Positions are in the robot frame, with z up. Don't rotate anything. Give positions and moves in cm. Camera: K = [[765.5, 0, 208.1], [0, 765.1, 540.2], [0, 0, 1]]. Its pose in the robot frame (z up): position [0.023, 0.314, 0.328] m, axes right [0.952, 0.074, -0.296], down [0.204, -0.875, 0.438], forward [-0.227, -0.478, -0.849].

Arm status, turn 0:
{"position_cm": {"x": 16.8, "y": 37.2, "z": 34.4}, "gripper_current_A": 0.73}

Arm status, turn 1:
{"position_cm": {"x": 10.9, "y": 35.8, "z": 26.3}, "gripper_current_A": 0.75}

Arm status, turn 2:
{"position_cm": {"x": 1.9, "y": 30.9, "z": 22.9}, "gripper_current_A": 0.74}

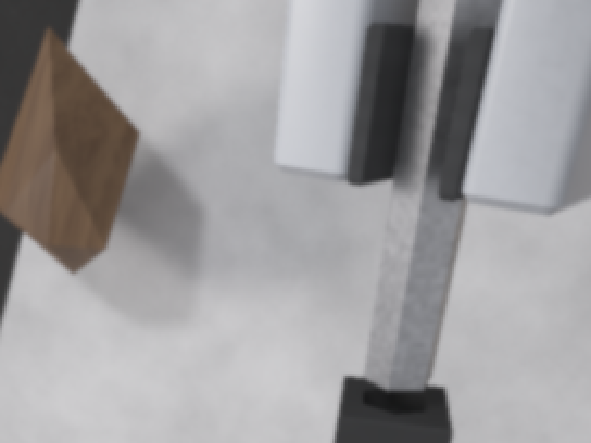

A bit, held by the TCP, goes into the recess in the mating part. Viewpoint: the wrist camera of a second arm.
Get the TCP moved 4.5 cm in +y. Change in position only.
{"x": 0.0, "y": 4.5, "z": 0.0}

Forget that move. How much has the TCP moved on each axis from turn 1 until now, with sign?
{"x": -9.0, "y": -4.9, "z": -3.4}

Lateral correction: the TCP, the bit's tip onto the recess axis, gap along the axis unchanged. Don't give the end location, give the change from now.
{"x": 0.0, "y": 0.0, "z": 0.0}

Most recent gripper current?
0.74 A
